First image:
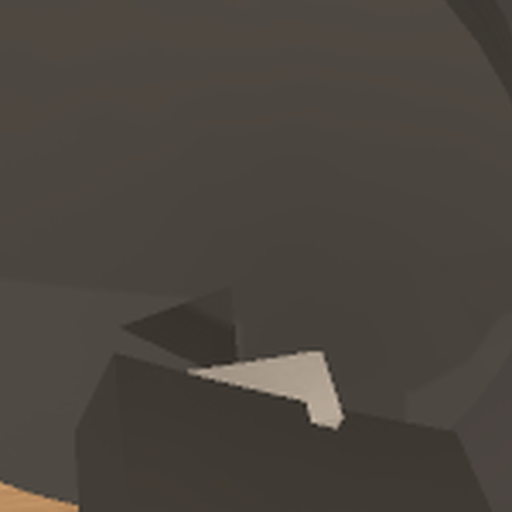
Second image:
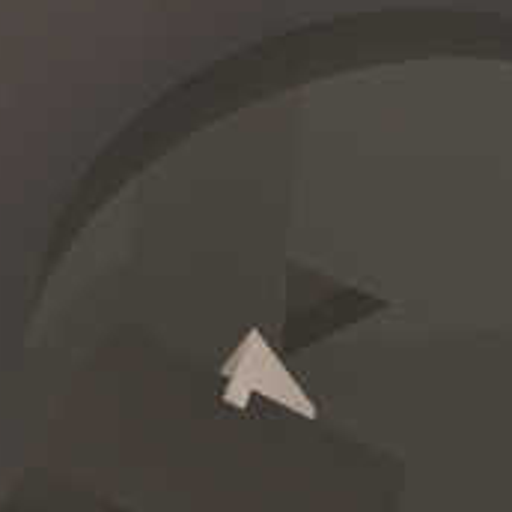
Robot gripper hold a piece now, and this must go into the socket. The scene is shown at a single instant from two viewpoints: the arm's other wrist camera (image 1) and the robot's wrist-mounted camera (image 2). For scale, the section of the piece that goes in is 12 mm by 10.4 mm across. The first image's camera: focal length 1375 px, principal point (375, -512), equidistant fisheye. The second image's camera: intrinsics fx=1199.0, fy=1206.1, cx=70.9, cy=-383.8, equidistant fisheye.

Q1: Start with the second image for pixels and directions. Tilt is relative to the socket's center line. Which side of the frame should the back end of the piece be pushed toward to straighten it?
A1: Right

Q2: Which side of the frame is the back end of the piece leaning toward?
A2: Left

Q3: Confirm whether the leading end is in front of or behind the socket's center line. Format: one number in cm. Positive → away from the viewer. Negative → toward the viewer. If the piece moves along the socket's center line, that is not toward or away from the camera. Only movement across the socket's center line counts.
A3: 0.06

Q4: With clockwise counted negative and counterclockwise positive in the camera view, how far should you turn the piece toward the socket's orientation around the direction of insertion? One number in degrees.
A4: +26°
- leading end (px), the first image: (257, 388)
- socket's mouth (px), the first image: (196, 333)
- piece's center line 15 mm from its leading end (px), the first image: (285, 497)
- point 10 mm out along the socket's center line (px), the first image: (176, 401)
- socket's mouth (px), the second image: (320, 308)
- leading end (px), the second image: (255, 377)
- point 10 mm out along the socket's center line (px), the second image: (332, 363)
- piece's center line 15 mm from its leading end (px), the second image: (217, 479)
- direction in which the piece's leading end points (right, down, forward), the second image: [0.34, -0.09, 0.93]
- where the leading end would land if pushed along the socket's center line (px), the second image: (250, 325)
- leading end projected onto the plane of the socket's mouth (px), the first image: (271, 324)

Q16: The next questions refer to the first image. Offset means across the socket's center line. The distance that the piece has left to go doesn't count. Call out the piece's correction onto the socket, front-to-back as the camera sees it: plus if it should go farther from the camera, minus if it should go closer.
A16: +3.6 mm

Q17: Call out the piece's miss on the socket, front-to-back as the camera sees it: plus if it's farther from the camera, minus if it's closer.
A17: -3.6 mm
